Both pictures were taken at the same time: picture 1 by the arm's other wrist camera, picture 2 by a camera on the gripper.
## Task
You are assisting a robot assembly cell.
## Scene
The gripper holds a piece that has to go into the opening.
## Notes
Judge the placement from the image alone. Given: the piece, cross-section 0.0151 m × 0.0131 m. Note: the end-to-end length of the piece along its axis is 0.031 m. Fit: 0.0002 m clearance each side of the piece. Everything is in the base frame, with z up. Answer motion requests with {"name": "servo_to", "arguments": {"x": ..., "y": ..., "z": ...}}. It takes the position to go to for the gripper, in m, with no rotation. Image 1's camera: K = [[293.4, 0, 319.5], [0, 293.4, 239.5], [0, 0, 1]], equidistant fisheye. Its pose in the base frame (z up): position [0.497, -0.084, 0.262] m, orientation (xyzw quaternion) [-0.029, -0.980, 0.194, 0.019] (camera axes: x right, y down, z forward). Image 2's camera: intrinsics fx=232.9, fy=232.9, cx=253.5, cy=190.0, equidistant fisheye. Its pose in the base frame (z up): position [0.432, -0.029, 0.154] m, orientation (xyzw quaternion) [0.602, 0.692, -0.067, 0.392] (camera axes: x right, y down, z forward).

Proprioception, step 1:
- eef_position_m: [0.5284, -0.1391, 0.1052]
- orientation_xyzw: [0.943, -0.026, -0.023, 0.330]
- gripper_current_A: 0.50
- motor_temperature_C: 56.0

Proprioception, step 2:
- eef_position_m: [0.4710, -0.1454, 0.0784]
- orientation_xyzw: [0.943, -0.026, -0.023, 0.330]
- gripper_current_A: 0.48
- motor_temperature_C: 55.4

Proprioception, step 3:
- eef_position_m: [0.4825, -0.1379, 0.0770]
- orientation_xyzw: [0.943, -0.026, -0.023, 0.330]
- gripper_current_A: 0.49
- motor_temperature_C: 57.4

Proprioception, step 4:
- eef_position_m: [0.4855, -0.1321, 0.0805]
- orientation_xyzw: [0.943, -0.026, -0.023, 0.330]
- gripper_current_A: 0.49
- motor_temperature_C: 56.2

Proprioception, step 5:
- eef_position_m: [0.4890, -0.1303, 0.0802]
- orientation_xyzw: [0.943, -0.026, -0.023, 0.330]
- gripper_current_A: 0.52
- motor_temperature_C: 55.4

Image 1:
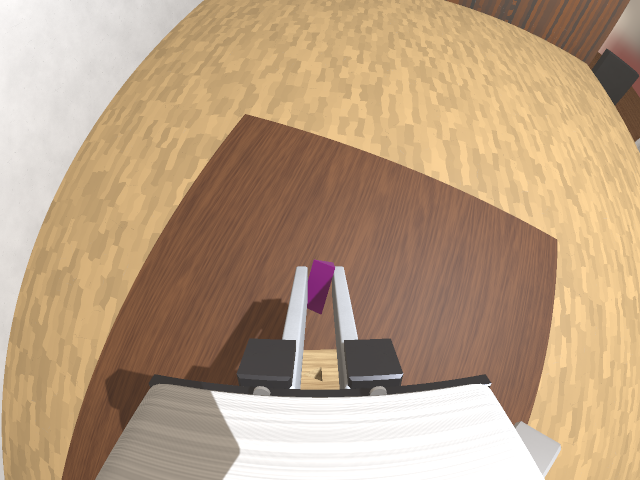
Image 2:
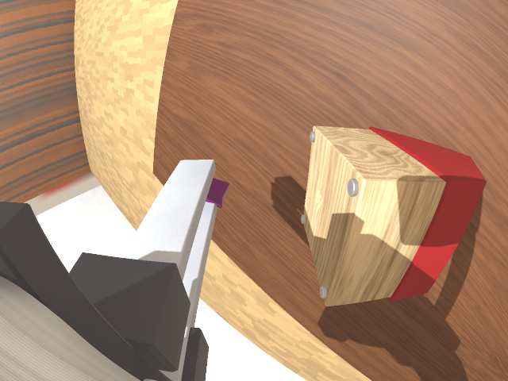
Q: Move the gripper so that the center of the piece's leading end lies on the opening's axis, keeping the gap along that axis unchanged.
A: {"name": "servo_to", "arguments": {"x": 0.4890, "y": -0.1277, "z": 0.0835}}

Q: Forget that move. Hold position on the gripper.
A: {"name": "servo_to", "arguments": {"x": 0.4890, "y": -0.1303, "z": 0.0802}}
